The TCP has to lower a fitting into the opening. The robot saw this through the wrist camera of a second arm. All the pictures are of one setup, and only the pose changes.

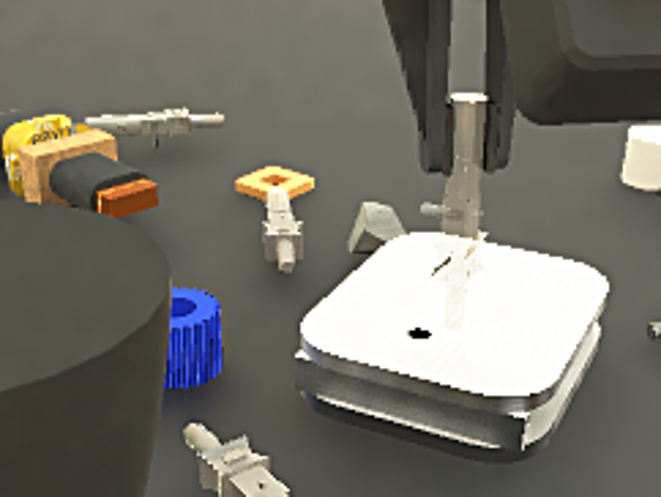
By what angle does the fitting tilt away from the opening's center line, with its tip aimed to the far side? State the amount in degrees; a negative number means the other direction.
-3

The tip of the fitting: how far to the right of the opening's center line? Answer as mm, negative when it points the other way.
9

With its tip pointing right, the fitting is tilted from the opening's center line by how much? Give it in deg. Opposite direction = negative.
1

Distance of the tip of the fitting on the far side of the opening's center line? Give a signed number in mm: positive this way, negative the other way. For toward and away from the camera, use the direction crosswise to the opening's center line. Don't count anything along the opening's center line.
-5
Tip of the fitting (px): (453, 327)
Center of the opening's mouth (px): (419, 334)
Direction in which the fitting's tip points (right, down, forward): [-0.02, 0.87, 0.48]

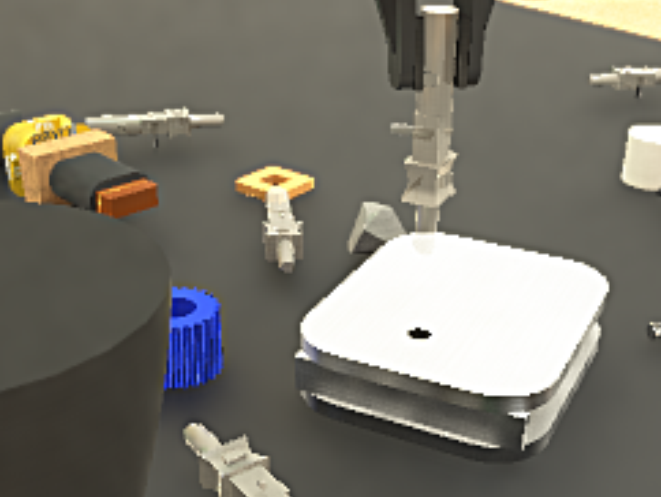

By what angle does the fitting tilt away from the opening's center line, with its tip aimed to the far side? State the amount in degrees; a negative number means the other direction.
0

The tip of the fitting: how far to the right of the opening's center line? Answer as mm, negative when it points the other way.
0

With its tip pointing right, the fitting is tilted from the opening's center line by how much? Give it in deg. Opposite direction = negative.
0

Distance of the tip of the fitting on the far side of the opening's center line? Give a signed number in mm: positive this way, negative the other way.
0
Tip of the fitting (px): (424, 252)
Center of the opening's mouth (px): (419, 334)
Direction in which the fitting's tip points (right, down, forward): [-0.03, 0.85, 0.52]

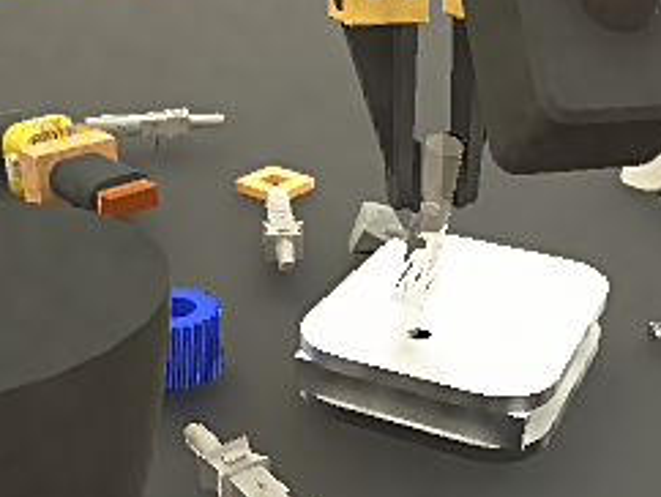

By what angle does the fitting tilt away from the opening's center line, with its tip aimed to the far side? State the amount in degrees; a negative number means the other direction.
14

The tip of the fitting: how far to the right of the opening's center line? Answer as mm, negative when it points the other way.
-3

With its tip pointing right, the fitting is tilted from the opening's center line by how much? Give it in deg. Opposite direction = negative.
-6

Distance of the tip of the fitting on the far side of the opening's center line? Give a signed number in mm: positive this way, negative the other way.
-1
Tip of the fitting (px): (406, 333)
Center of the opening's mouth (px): (419, 334)
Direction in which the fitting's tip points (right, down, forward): [-0.11, 0.69, 0.72]

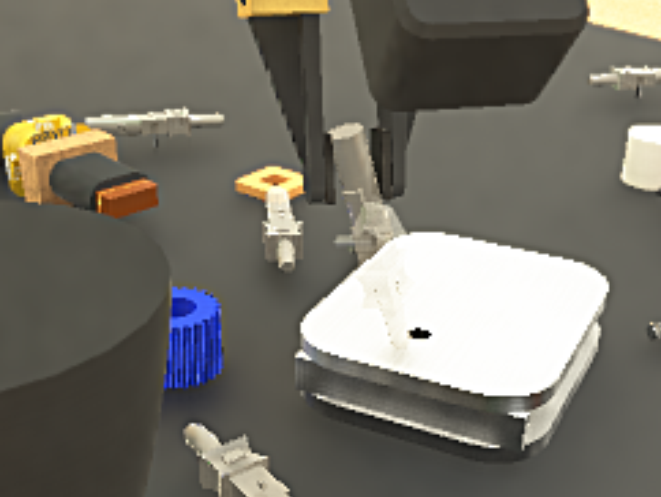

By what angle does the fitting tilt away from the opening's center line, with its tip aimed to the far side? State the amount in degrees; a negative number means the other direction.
3

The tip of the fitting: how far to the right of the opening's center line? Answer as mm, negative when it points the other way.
-5

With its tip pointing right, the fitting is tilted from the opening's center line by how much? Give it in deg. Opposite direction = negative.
15

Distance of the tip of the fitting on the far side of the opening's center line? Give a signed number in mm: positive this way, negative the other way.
-8
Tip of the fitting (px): (401, 345)
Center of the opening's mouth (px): (419, 334)
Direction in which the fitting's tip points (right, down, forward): [0.23, 0.81, 0.54]

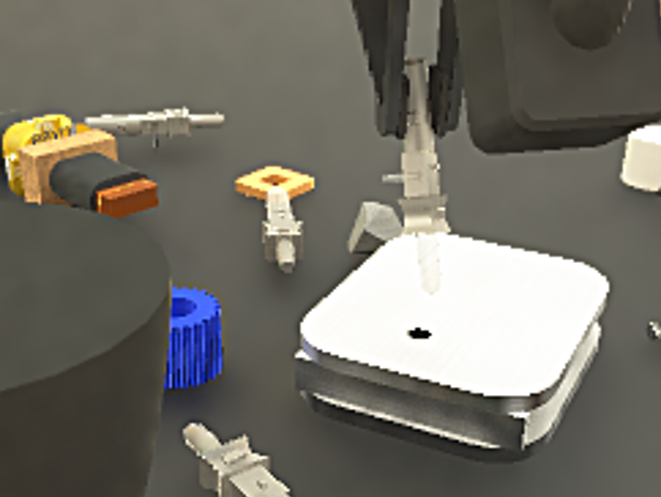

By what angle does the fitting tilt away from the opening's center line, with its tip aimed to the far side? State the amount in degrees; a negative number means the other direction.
-25

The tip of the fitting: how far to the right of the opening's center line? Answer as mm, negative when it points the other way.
3

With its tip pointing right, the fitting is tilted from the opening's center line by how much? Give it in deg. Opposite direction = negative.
9

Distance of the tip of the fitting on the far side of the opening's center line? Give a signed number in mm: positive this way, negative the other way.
3
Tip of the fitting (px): (431, 292)
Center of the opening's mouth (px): (419, 334)
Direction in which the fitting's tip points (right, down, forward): [0.10, 0.99, 0.11]

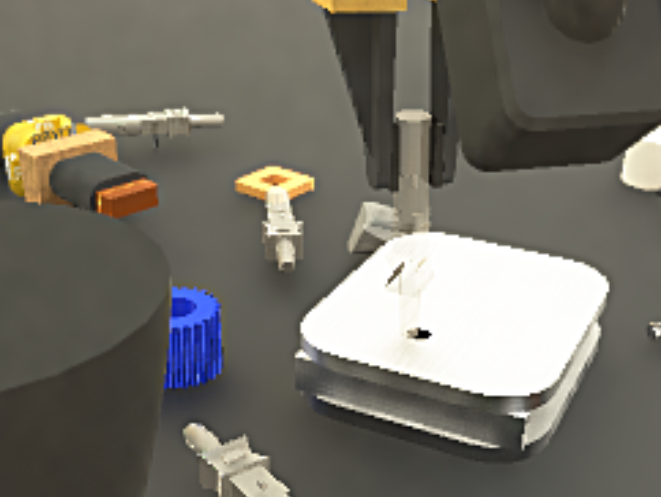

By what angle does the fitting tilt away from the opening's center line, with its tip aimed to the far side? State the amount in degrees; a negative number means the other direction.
1

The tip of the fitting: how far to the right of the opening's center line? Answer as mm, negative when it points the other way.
-3

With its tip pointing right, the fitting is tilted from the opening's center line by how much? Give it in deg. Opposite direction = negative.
2

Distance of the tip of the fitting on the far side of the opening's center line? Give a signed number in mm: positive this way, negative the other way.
-1
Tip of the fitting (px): (408, 334)
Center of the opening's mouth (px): (419, 334)
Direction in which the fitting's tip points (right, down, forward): [0.00, 0.85, 0.53]

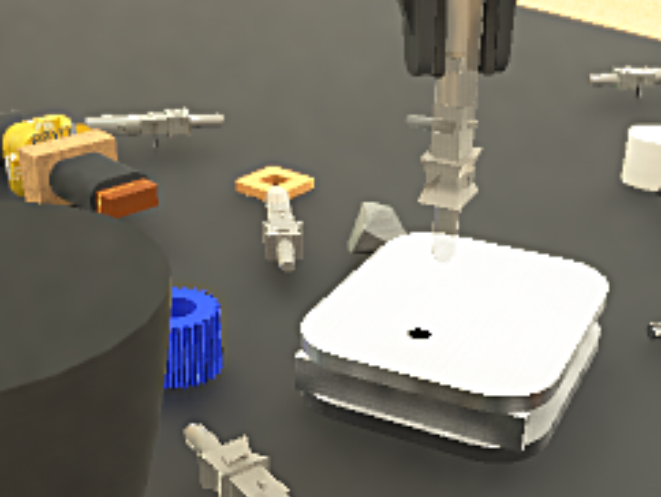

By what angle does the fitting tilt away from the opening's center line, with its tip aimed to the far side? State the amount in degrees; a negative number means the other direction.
0

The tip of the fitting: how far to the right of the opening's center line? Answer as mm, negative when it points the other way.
5

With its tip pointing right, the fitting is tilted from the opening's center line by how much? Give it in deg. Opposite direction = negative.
0

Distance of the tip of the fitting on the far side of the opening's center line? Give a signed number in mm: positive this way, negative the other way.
-25
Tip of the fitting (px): (443, 259)
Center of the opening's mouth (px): (419, 334)
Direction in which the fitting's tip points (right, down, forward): [-0.03, 0.85, 0.52]

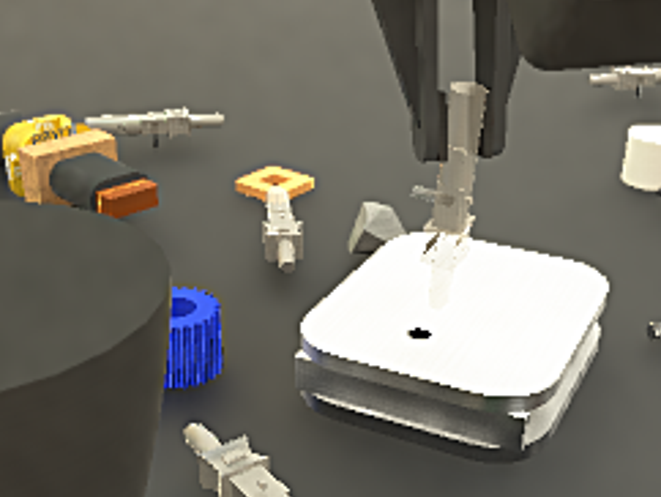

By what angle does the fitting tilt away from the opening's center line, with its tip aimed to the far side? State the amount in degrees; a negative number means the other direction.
4

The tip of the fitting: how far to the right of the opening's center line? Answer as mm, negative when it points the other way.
4

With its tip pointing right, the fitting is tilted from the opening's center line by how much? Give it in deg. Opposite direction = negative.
-3

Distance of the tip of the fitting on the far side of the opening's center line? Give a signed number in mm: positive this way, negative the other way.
2
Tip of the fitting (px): (437, 306)
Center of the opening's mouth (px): (419, 334)
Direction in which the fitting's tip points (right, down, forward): [-0.08, 0.80, 0.59]
